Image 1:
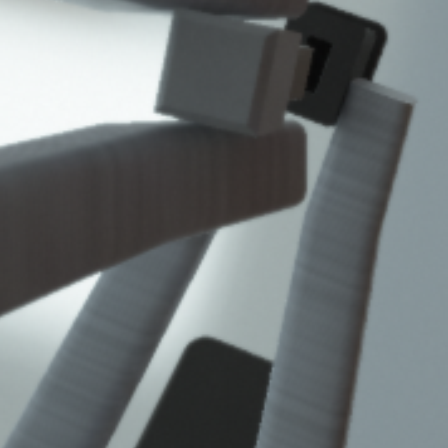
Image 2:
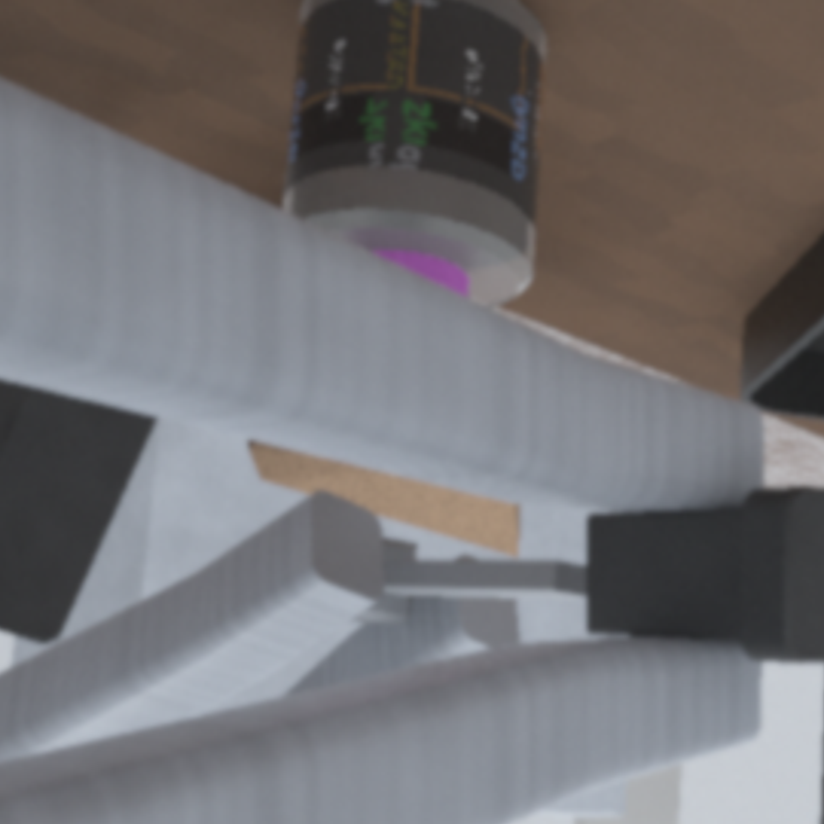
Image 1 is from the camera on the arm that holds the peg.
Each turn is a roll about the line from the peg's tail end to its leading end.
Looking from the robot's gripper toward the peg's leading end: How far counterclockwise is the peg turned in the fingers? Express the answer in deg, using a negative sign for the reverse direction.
-11
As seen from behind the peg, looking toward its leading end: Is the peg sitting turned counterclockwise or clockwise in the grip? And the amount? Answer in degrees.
11° clockwise
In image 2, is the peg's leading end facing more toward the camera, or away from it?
Toward
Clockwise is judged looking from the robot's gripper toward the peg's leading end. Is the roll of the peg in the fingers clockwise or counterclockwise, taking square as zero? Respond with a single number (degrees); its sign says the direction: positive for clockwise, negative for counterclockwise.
11
